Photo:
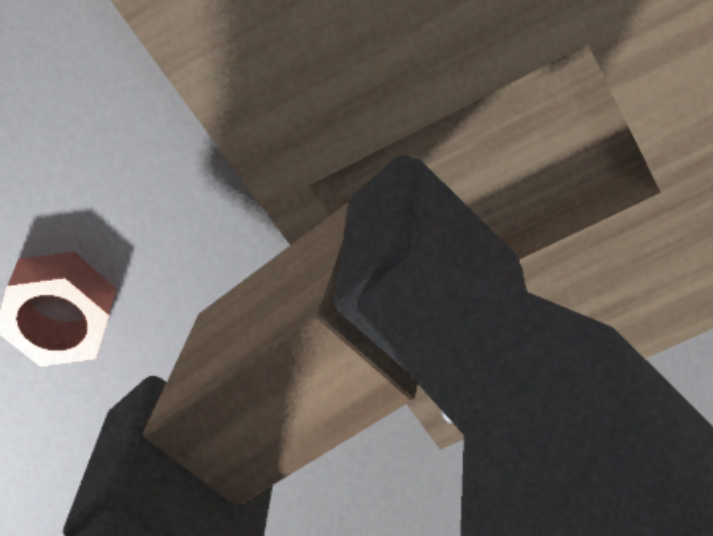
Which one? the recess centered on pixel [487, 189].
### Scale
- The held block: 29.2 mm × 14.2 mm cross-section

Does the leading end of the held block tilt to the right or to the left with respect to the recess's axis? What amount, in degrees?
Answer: right, 11°
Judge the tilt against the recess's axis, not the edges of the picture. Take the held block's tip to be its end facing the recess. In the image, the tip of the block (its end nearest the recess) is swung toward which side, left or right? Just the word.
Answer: right
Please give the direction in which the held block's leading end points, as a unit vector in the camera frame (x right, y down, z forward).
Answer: [0.11, -0.66, 0.74]
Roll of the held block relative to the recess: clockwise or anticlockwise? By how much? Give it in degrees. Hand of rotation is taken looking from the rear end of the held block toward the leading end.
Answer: anticlockwise, 15°
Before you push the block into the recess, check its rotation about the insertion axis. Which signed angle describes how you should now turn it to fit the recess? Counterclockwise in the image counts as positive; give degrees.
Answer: -15°
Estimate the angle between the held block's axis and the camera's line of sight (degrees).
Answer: 40°
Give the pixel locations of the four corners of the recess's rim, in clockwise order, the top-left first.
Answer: (308, 186), (587, 44), (661, 192), (399, 316)
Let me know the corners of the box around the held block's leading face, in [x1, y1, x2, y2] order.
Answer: [199, 191, 445, 381]
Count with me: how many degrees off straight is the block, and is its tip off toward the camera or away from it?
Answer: 4 degrees, toward the camera.
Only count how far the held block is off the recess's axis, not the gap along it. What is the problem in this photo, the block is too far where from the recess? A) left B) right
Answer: A
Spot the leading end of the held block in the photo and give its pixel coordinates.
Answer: (319, 292)
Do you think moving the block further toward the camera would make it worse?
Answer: No
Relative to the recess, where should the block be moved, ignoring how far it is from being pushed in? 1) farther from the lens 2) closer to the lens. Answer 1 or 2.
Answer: 2
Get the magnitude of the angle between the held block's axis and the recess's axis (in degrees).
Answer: 12°
